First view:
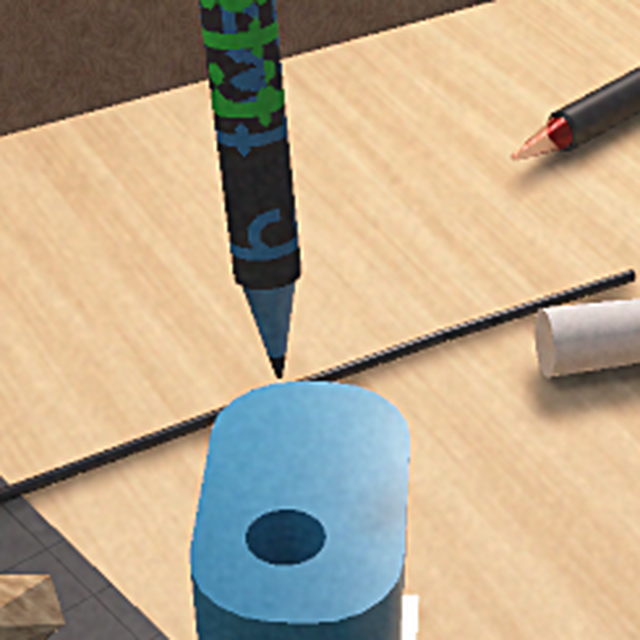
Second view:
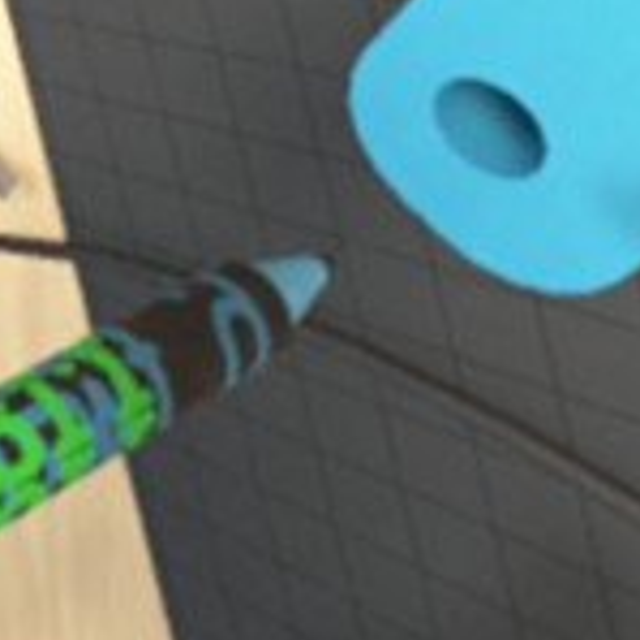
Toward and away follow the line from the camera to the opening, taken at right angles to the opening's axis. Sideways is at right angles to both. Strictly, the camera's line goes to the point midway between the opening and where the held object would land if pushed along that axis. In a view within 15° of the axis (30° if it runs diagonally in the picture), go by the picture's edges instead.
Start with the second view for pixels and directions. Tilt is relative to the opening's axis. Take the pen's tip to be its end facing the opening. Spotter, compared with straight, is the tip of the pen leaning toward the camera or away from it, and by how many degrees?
Away from the camera, 9.6°
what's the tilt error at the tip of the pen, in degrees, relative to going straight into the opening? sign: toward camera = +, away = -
-9.6°
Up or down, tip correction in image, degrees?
Up 5.3°
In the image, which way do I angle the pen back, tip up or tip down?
Tip up
